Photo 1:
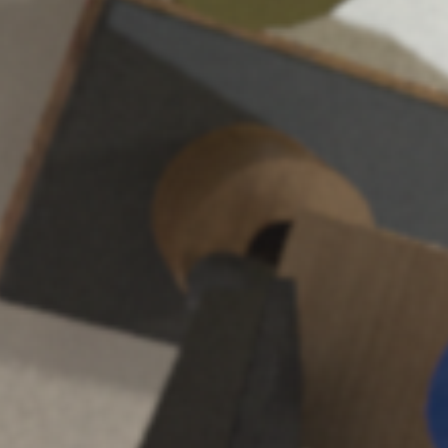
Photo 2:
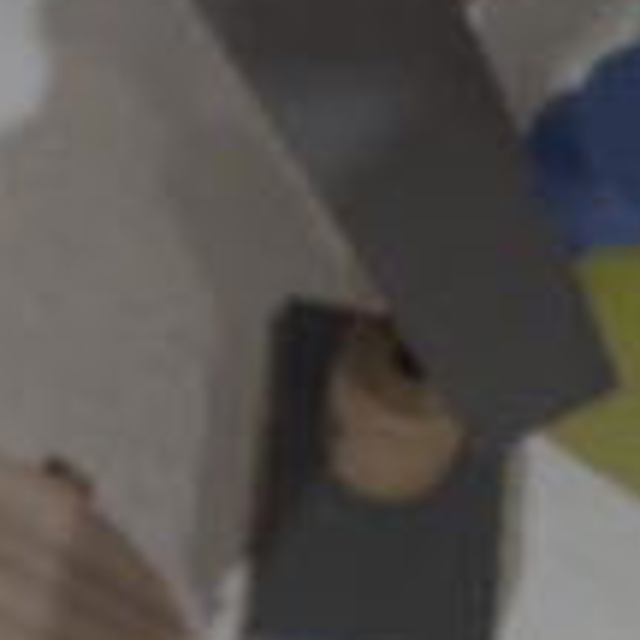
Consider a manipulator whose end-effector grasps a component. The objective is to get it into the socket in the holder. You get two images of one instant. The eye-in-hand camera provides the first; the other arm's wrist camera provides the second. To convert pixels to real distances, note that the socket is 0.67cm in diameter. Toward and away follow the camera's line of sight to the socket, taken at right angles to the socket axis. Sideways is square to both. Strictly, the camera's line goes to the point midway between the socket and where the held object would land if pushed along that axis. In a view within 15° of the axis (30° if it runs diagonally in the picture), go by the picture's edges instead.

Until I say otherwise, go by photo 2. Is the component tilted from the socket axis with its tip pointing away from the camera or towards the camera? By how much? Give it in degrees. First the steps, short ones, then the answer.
Tip at [390, 309]
50 mm back along its center line: [523, 220]
If it were straight, that would be at [477, 54]
The difference has a component of 117.5 px towards the camera
At about 7.73 px/mm, that's 117.5 / 7.73 = 15.2 mm
Its back end leans asin(15.2 / 50) = 18° that way, so its tip points away from the camera
Answer: 18 degrees away
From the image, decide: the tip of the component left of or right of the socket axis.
left
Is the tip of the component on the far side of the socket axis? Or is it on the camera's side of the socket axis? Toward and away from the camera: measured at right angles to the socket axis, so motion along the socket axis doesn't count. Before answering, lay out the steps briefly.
Photo 2: tip at [390, 309], socket at [416, 356]
Photo 1: tip at [213, 283], socket at [281, 256]
Let g be the gap along the axis, d the offset away from photo 2's camera, and s the offset to the right in photo 2
s ≈ -4.9 mm
In photo 2 it looks 4.2 mm out along the axis: 0.53 g + 0.85 d + 0.02 s = 4.2
In photo 1 it looks -2.1 mm out along the axis: 0.29 g - 0.91 d - 0.3 s = -2.1
Solving: g = 1.2 mm, d = 4.3 mm
Answer: far side
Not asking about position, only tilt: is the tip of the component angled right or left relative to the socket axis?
left
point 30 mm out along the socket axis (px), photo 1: [359, 345]
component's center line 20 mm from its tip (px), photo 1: [340, 333]
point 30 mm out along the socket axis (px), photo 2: [469, 219]
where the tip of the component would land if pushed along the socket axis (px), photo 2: [389, 314]
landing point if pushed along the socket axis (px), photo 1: [211, 280]
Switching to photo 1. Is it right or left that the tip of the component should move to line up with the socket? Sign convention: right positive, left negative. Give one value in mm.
6.3
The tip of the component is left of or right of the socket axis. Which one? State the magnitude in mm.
6.3 mm left
